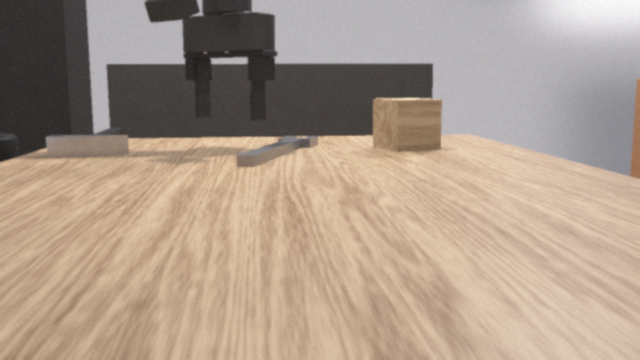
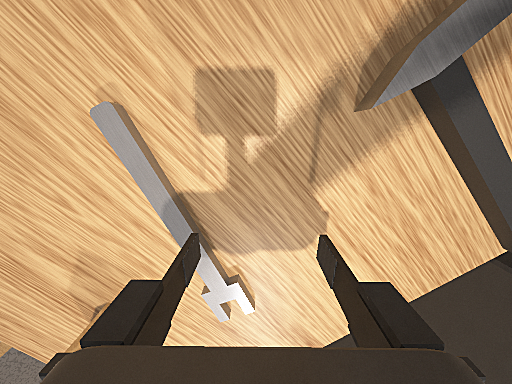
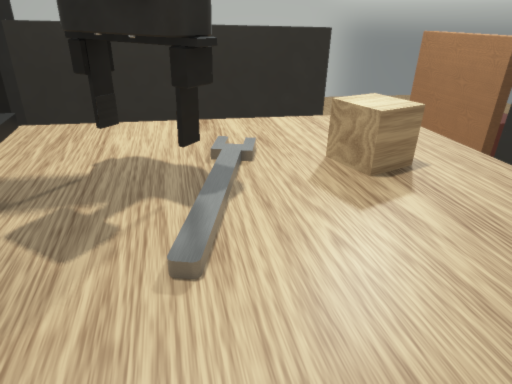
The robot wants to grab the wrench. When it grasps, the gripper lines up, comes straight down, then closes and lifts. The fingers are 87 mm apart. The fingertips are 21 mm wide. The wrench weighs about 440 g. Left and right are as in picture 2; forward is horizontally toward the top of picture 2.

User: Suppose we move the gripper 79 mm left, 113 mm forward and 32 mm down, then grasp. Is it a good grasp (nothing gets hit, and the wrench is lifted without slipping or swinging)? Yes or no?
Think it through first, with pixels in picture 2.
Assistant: Open fingertips: (84, 80) and (208, 82)
Their height above the table: 7 mm
Way in: clear.
Between the pads: nothing. They close 3 mm to the side of it.
Answer: No

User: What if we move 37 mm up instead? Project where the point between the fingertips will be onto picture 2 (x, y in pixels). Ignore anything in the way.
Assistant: (259, 287)

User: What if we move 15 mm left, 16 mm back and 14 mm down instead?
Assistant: (240, 250)
